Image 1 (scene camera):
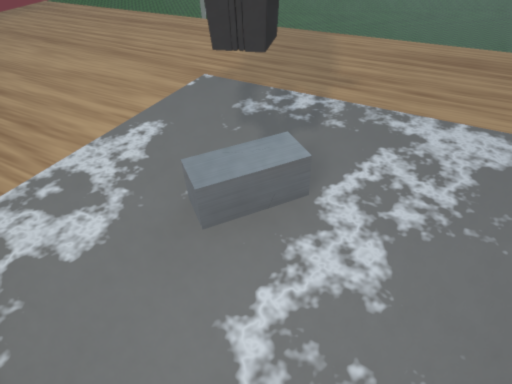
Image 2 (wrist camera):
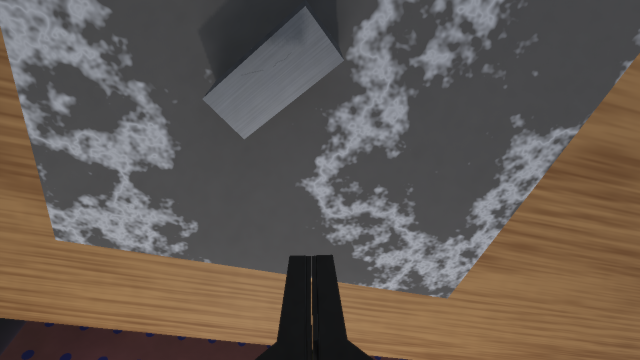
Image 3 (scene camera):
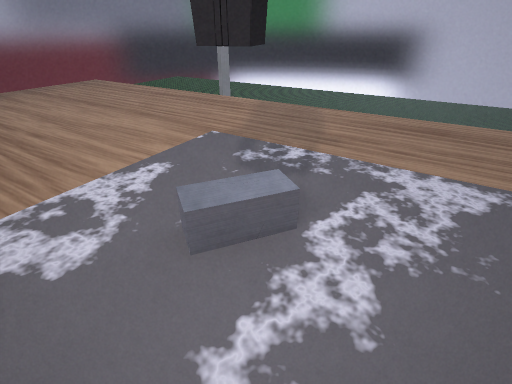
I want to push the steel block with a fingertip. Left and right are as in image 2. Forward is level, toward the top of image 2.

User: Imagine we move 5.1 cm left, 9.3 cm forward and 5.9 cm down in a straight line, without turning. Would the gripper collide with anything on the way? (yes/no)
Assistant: no
